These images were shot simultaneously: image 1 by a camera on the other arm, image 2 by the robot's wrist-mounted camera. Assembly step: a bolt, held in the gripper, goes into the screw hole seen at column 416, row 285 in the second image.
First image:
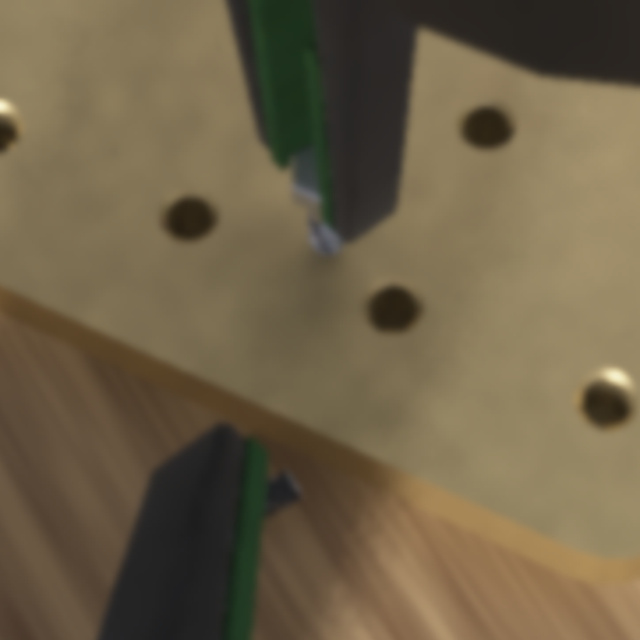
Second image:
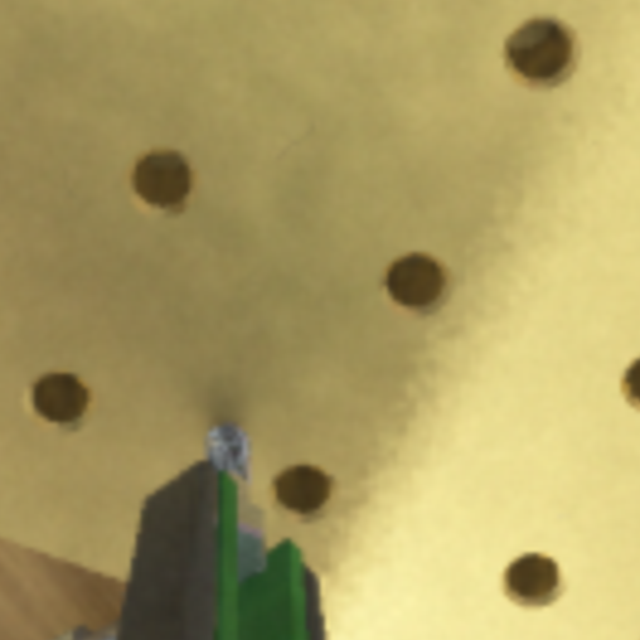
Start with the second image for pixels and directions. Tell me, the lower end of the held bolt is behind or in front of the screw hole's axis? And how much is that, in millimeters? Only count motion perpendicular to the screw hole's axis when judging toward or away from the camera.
Behind, 16.3 mm
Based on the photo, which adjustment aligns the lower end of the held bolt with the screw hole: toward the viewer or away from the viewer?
Toward
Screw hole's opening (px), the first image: (486, 123)
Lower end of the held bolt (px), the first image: (328, 237)
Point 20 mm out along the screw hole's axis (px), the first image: (491, 53)
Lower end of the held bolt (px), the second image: (227, 441)
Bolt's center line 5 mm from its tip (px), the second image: (227, 466)
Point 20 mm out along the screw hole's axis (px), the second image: (437, 379)
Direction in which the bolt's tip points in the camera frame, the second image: [-0.02, -0.37, 0.93]
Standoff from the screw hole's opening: 2.2 mm
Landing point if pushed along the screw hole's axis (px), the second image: (227, 430)
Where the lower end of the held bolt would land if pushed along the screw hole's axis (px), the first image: (329, 244)
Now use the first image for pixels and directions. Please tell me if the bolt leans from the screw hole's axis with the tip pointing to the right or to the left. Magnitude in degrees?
Can't tell exactly from this view: somewhere between 21.0° left and 23.0° right. I'd look again from closer, or from another side.
